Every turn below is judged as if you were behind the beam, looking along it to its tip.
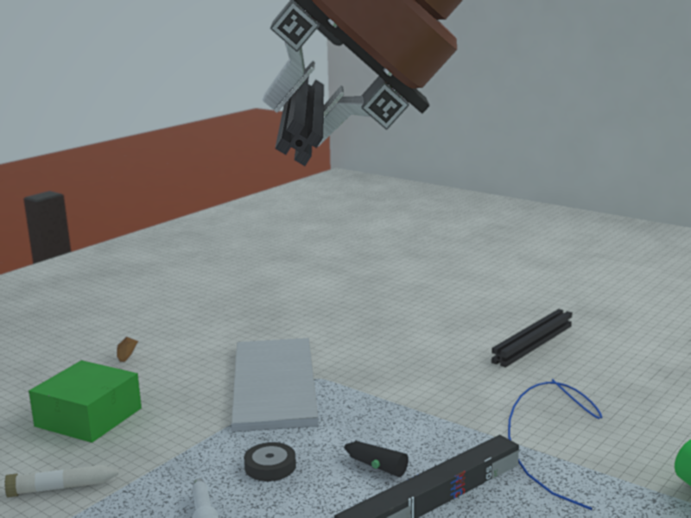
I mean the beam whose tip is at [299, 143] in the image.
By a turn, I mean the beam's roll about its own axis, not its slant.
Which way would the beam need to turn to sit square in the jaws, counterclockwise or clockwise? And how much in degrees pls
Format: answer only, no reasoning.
9 degrees counterclockwise

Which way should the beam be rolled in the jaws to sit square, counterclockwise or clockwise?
counterclockwise
